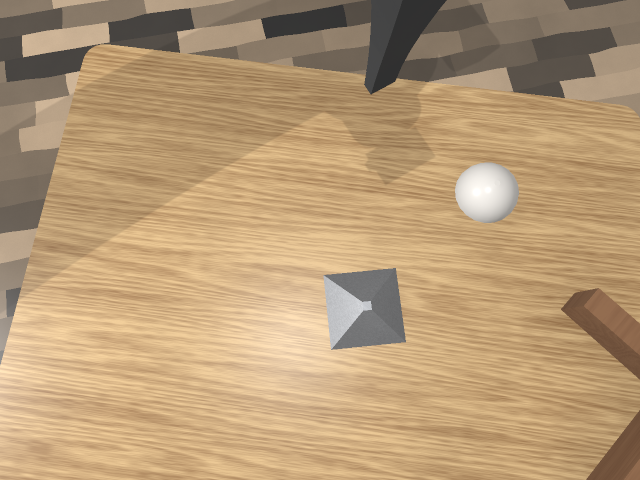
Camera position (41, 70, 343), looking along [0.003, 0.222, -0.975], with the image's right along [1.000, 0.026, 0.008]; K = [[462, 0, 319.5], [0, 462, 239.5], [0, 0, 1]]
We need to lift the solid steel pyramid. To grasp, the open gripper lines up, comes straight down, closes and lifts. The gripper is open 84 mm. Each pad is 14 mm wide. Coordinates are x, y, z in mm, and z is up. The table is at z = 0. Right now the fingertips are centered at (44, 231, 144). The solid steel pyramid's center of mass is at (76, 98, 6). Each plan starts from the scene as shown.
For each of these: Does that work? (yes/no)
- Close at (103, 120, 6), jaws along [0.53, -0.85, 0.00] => no
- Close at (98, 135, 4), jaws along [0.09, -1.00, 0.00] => no
